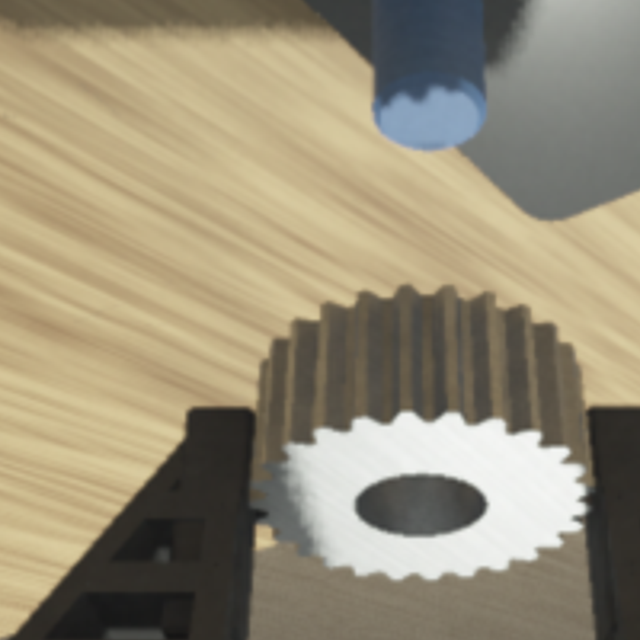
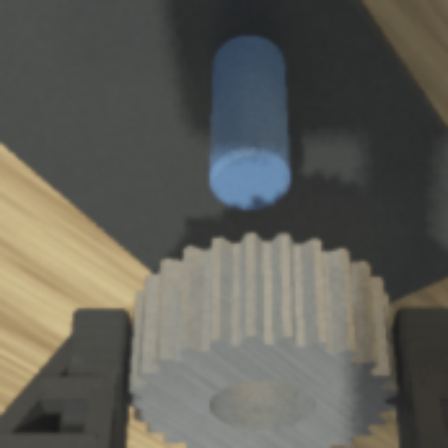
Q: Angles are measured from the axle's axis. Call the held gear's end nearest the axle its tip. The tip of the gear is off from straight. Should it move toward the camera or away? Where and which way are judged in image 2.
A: away
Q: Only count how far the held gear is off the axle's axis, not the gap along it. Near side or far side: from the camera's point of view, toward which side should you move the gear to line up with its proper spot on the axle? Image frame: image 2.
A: Far side
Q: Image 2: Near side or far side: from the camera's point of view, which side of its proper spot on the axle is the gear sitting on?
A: Near side
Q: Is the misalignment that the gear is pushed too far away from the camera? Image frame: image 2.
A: No
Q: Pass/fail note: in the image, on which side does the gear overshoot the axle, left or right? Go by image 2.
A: Right
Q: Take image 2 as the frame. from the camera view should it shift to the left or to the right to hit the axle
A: to the left
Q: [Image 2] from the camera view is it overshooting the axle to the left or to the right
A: to the right
